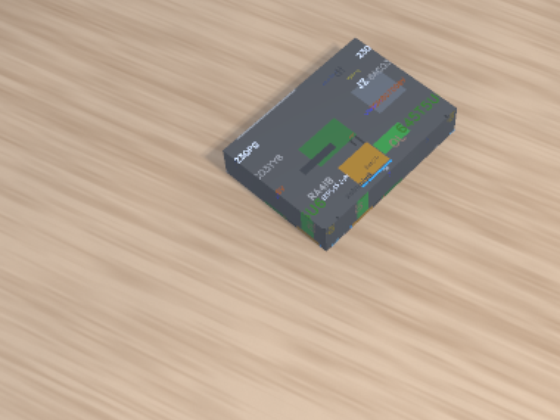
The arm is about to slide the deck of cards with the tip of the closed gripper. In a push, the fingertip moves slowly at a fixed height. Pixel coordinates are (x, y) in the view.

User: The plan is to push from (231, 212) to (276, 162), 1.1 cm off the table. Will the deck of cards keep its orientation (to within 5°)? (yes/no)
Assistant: no
